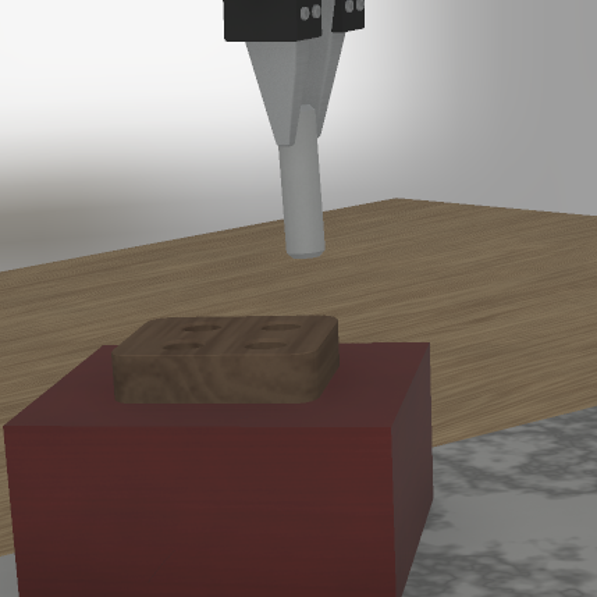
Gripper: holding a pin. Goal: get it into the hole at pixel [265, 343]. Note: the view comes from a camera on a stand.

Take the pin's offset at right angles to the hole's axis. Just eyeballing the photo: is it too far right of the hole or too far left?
It's too far right.

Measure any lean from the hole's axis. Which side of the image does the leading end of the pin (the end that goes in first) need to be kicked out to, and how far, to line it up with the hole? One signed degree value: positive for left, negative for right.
1.8°

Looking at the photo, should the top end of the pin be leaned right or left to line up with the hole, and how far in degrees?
Right, 1.8°

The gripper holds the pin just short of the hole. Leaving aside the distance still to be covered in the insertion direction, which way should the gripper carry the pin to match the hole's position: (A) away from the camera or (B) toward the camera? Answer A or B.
B

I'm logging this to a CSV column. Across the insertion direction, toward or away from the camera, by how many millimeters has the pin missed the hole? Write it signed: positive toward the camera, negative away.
-31.0
